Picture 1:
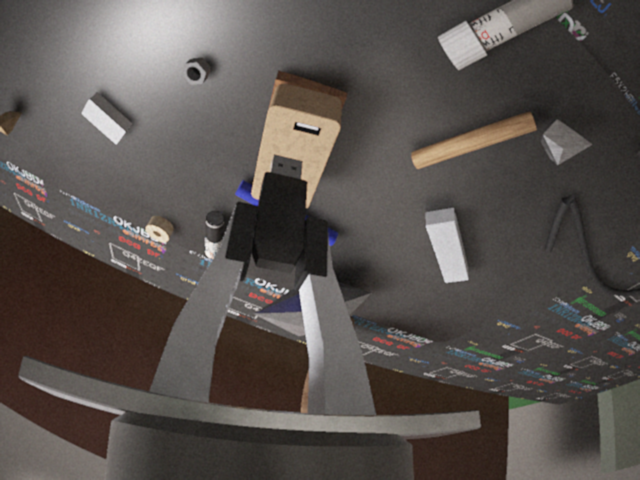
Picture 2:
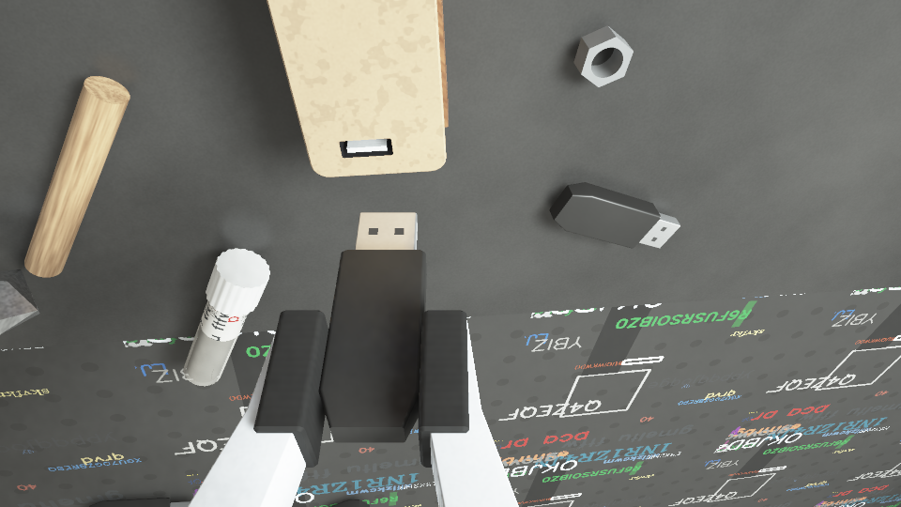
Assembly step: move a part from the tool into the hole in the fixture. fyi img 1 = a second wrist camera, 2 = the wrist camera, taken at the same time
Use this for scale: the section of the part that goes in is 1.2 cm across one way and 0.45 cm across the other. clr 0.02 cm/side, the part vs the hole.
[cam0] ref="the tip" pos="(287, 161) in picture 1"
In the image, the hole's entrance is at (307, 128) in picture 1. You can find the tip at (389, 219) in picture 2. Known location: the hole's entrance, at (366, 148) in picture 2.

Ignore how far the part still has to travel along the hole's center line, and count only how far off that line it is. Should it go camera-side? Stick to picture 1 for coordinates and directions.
No.
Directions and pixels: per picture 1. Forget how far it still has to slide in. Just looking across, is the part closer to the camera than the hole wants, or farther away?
closer
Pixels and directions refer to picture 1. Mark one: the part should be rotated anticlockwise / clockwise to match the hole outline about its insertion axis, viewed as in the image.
anticlockwise
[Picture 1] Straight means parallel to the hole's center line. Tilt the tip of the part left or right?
Right
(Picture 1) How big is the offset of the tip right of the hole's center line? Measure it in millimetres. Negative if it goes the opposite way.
-6
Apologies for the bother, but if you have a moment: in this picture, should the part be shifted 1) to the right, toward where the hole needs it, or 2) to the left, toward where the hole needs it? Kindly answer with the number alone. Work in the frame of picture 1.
1
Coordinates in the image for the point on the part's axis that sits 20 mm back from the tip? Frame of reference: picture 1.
(282, 198)
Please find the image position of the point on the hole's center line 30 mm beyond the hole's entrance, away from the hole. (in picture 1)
(300, 174)
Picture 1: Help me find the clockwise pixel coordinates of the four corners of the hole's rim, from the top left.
(295, 121), (321, 128), (318, 136), (292, 129)
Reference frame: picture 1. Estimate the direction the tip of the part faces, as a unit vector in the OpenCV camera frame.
[0.00, -0.80, 0.59]
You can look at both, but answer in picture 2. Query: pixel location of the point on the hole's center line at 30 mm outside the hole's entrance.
(358, 236)
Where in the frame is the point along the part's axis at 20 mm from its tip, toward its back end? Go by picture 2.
(381, 293)
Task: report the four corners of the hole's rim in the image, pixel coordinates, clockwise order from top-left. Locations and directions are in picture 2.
(338, 141), (391, 138), (393, 155), (342, 158)
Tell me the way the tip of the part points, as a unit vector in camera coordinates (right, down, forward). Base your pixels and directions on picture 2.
[0.00, -0.74, 0.67]
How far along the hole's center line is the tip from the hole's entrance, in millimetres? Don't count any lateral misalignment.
25 mm
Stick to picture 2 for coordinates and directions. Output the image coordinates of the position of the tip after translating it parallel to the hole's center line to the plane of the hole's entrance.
(392, 149)
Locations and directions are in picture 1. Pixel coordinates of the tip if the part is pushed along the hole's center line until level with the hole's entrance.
(294, 124)
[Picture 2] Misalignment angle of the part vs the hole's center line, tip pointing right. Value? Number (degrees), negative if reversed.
2
